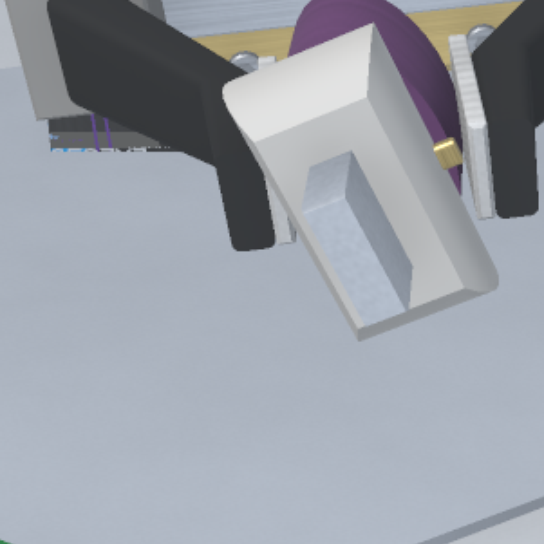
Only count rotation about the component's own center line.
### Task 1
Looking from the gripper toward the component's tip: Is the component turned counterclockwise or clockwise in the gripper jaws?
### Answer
clockwise
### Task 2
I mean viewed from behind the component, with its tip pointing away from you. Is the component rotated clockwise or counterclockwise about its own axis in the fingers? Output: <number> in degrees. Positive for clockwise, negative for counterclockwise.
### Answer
18
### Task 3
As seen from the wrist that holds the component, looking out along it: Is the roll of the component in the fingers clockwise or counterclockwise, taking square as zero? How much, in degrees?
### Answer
clockwise, 18 degrees
